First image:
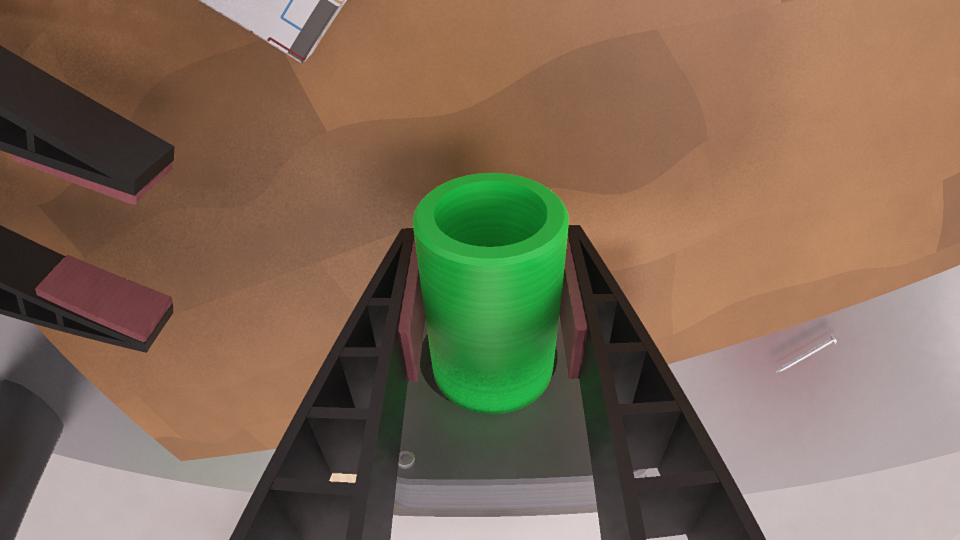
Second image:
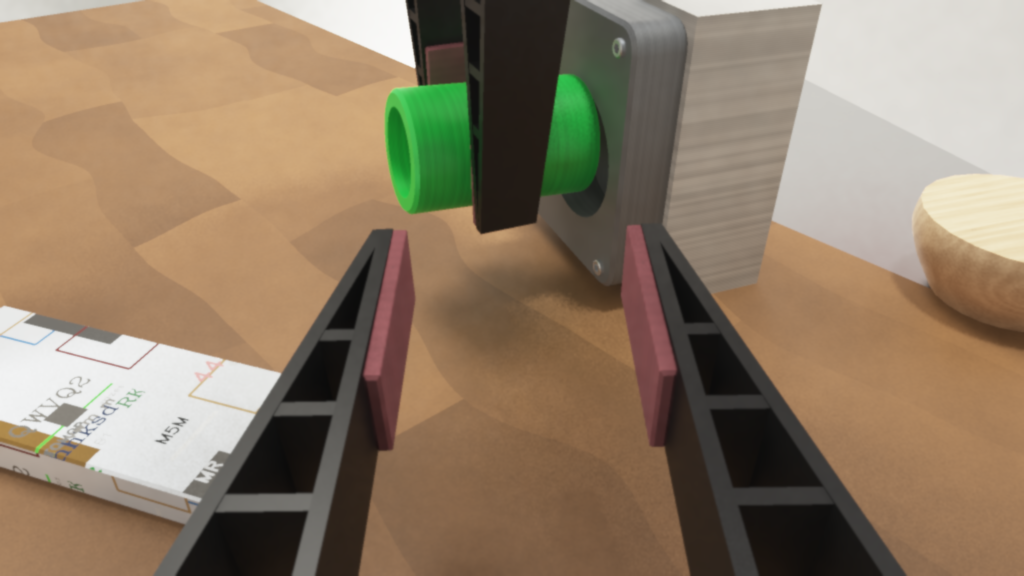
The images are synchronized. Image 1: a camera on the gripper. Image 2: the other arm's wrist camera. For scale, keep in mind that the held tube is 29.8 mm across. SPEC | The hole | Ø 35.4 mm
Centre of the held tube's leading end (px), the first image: (492, 364)
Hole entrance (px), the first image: (488, 353)
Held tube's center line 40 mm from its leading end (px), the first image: (491, 236)
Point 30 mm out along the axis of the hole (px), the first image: (485, 261)
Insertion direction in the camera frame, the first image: [0.03, 0.77, 0.63]
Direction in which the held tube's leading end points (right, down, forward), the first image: [0.03, 0.75, 0.66]
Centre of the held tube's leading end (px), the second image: (572, 133)
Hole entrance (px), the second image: (576, 150)
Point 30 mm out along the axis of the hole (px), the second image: (467, 167)
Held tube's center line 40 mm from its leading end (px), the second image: (423, 150)
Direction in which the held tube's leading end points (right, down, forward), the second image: [0.93, -0.16, 0.33]
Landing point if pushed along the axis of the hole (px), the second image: (575, 133)
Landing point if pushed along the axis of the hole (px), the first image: (492, 366)

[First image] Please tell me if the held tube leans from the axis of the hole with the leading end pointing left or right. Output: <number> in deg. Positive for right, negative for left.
0

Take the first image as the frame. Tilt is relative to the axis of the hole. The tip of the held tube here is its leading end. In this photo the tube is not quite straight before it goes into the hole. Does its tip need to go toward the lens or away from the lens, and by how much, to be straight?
Toward the lens, 2°

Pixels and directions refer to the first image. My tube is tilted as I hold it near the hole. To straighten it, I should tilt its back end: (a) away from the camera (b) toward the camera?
a

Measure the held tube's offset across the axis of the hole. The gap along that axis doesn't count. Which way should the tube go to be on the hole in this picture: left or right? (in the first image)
left

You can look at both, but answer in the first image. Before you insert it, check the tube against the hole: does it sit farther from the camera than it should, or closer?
Closer

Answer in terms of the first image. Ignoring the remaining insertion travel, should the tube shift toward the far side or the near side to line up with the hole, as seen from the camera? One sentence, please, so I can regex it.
It should shift toward the far side.

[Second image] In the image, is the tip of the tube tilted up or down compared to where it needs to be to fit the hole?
down

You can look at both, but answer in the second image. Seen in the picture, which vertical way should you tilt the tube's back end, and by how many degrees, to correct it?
Down, 2°
